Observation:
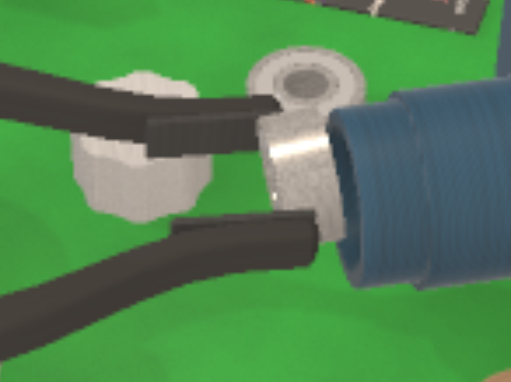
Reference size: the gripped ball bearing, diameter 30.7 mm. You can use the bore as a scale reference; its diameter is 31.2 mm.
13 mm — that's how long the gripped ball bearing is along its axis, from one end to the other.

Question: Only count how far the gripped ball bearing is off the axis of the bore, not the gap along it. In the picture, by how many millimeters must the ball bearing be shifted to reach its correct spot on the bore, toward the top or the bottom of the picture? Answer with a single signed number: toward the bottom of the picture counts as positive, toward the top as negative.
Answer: +6.5 mm

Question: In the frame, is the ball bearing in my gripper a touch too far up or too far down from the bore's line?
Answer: up

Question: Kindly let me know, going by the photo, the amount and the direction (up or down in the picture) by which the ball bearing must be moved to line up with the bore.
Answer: Down, 6.5 mm

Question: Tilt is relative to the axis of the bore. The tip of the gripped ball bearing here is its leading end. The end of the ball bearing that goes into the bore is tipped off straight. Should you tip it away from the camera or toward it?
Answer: away

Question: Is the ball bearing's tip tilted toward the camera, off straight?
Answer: Yes.

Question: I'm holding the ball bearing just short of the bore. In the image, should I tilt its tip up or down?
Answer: Down

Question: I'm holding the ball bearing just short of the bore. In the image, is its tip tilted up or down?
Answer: Up
